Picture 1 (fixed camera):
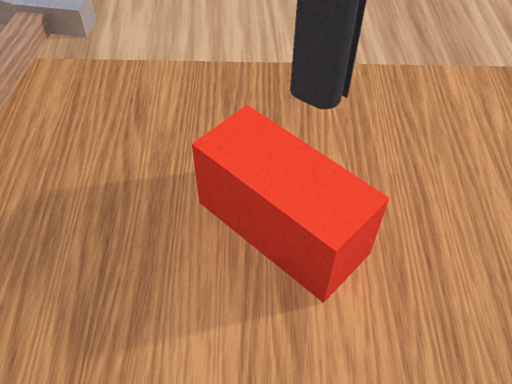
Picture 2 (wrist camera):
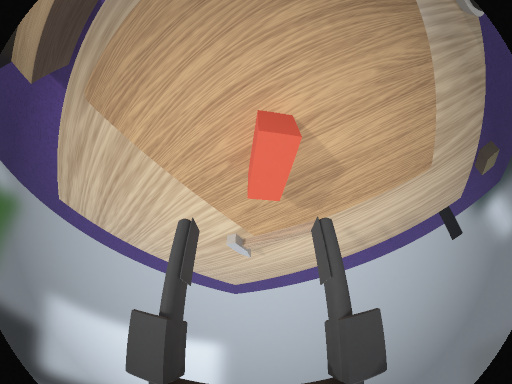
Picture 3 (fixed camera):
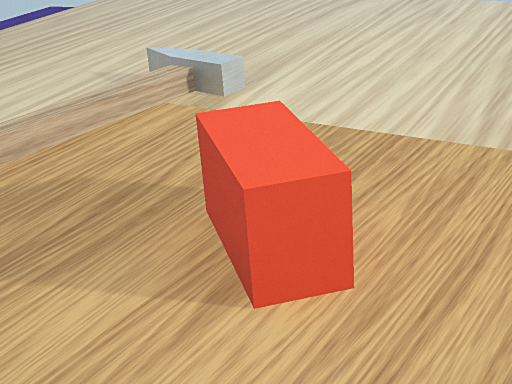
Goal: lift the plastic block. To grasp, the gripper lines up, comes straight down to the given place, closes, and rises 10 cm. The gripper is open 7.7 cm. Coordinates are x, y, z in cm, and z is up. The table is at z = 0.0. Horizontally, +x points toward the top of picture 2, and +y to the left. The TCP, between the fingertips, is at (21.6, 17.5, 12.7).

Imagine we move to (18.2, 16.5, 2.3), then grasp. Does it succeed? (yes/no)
yes
